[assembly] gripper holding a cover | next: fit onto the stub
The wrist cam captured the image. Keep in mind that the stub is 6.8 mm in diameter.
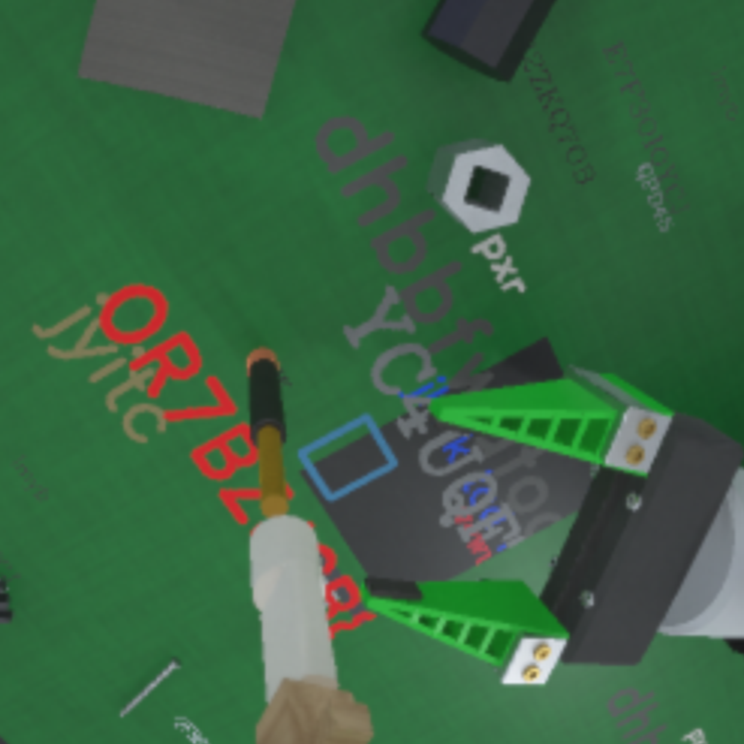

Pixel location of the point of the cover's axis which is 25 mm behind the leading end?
(291, 612)
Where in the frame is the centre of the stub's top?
(274, 507)
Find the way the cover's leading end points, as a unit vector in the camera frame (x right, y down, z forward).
[-0.10, -0.45, 0.89]
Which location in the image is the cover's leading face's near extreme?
(280, 515)
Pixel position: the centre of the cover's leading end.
(283, 542)
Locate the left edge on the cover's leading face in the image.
(250, 546)
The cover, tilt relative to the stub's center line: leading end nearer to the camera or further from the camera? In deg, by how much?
3 degrees nearer
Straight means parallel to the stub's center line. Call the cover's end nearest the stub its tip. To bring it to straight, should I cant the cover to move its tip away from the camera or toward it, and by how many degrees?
Tip away from the camera, 3°
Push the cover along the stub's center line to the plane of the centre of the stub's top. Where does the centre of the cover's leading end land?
(279, 504)
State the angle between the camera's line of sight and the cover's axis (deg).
35
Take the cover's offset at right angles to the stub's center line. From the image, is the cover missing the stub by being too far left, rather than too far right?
No
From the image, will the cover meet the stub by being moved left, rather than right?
Yes
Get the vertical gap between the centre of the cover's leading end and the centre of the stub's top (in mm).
18
